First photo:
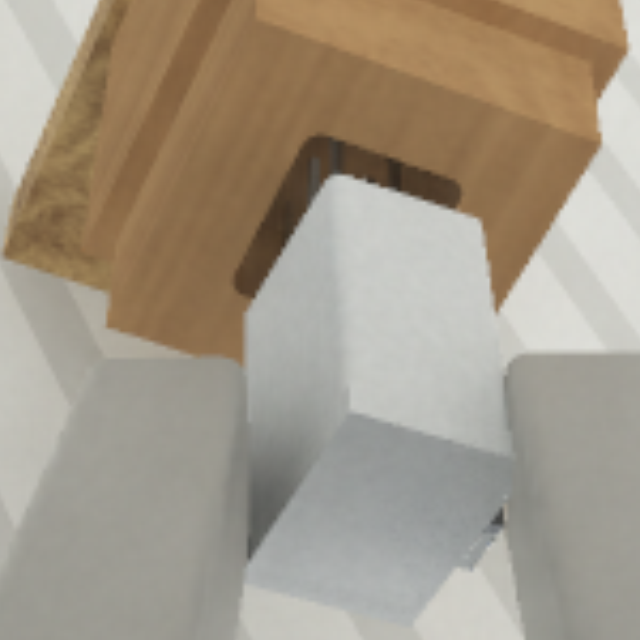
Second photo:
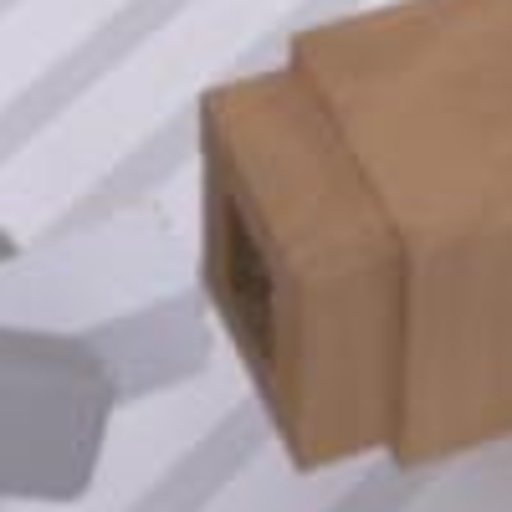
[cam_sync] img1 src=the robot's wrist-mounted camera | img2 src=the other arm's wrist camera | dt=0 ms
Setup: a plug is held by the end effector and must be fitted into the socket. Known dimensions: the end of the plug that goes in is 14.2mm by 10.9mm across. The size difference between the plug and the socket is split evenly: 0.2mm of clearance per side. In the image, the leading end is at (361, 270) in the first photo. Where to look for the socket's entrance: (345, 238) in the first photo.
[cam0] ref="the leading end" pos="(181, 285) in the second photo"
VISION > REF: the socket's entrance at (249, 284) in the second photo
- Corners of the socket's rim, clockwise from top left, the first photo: (310, 129), (469, 185), (378, 340), (226, 289)
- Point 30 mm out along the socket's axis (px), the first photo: (345, 565)
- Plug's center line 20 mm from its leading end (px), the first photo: (380, 507)
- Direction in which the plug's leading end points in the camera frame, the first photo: [-0.03, -0.66, 0.75]
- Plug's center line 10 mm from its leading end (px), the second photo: (80, 326)
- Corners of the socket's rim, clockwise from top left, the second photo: (226, 188), (273, 278), (272, 379), (227, 289)
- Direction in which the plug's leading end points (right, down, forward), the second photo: [0.89, -0.34, 0.28]
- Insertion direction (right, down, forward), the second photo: [0.93, -0.26, 0.27]
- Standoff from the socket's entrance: 7 mm
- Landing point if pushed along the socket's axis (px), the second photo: (249, 264)
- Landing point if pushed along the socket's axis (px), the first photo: (361, 207)
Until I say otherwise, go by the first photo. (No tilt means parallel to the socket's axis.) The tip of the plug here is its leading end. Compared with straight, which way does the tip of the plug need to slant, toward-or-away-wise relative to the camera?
Away from the camera
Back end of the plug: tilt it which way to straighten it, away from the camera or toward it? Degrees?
Toward the camera, 4°
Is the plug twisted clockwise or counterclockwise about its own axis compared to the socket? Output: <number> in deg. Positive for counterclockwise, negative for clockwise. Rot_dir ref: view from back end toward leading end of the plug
-2
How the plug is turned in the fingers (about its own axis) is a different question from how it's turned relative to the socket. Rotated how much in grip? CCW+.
-26°
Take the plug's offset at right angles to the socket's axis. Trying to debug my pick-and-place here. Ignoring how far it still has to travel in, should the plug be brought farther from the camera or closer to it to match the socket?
Farther
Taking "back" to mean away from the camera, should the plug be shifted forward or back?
back
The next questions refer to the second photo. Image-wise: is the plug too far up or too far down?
Too far up
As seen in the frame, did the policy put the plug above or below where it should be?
Above
